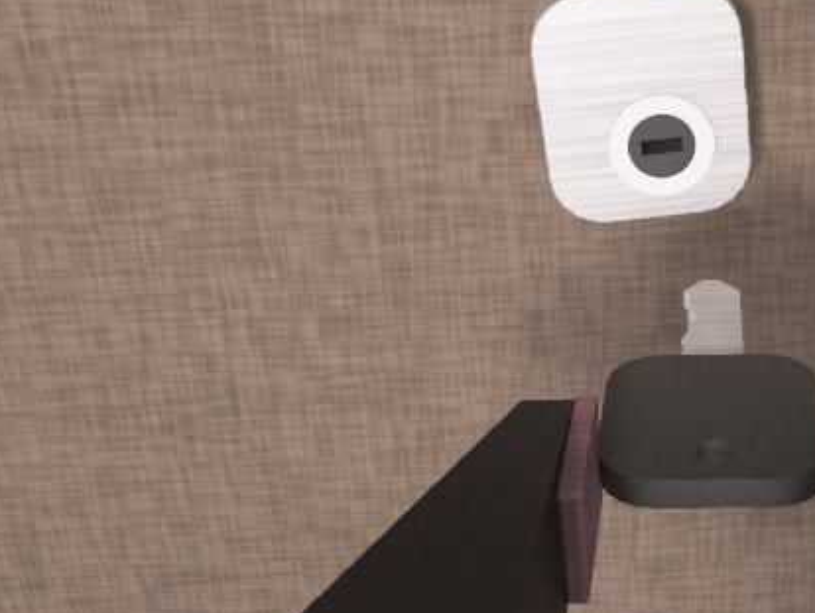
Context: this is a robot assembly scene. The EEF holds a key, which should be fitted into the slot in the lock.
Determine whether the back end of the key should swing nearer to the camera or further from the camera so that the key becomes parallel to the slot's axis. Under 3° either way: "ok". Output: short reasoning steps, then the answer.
If it were straight, the key would be seen about 28° from end-on
It's seen about 27° from end-on
Its back end leans 28 - 27 = 1° nearer to the camera, so its tip points further from the camera
Answer: ok
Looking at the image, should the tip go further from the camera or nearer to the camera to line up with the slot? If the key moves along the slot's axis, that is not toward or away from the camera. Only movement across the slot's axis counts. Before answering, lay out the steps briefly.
Tip at [710, 287], slot at [661, 146]
Gap along the axis ≈ 75.7 mm
Pushed straight in, it lands at [676, 102]
Its miss has a component of 40.7 px nearer to the camera
Scale that way ≈ 4.89 px/mm
Offset = 40.7 / 4.89 = 8.3 mm
Answer: further
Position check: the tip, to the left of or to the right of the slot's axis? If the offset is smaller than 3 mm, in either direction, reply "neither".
right
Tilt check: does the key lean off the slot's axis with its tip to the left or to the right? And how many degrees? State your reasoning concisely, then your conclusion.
Tip at [710, 287]
30 mm back along its center line: [712, 417]
If it were straight, that would be at [735, 420]
The difference has a component of 21.8 px to the left
At about 9.44 px/mm, that's 21.8 / 9.44 = 2.3 mm
Its back end leans asin(2.3 / 30) = 4° that way, so its tip points to the right
Answer: right, 4°
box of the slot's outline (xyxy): [640, 136, 683, 155]
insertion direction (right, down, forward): [-0.06, -0.38, 0.92]
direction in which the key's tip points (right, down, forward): [0.02, -0.37, 0.93]
